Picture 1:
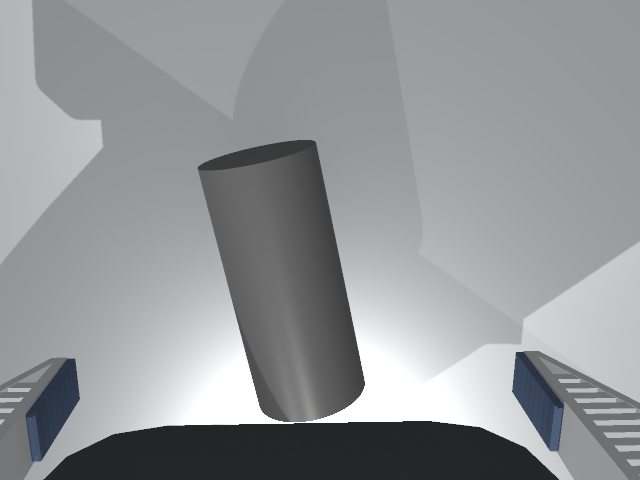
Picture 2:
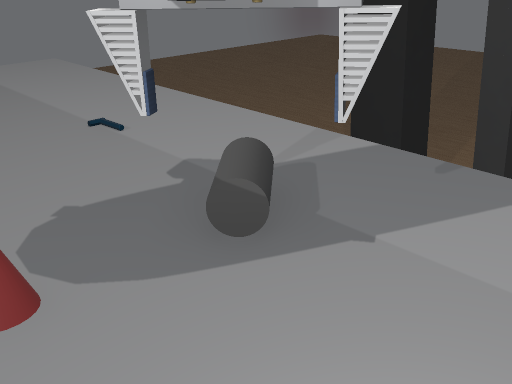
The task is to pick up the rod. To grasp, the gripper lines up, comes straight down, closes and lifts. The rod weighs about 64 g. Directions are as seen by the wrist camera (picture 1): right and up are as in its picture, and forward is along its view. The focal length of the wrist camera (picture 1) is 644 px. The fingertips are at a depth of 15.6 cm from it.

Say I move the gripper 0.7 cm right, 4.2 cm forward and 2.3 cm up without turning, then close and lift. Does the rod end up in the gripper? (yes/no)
yes
